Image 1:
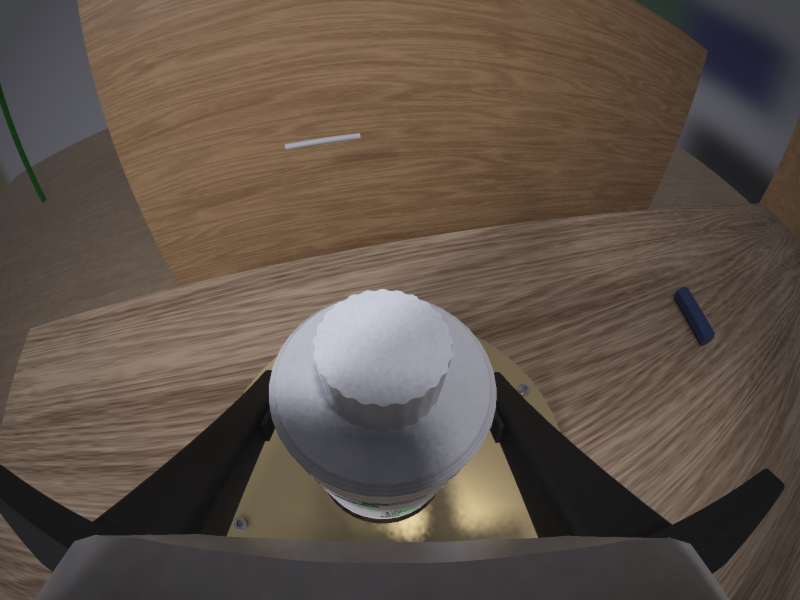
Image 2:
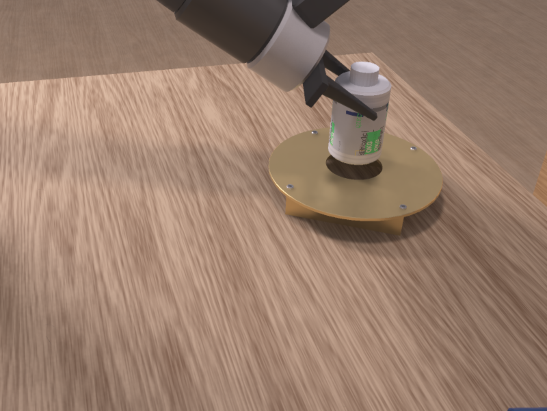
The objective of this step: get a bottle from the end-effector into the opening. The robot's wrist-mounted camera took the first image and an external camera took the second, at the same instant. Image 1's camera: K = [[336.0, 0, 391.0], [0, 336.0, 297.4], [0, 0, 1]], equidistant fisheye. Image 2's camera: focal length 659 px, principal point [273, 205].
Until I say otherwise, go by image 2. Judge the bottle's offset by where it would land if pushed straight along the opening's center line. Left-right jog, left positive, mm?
-1.2 mm
